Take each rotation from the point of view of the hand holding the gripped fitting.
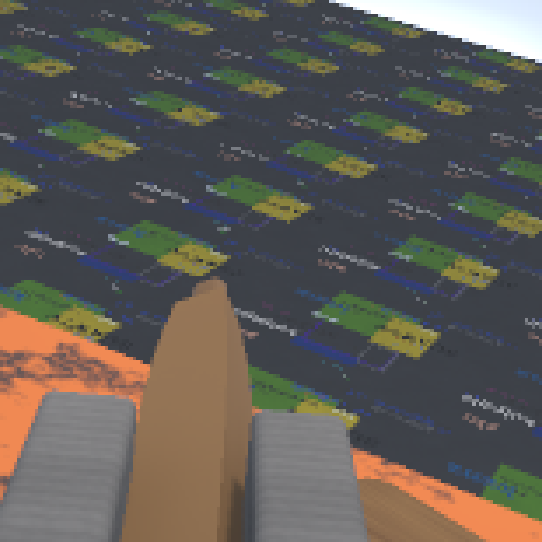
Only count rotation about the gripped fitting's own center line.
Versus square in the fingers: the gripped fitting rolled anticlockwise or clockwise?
anticlockwise
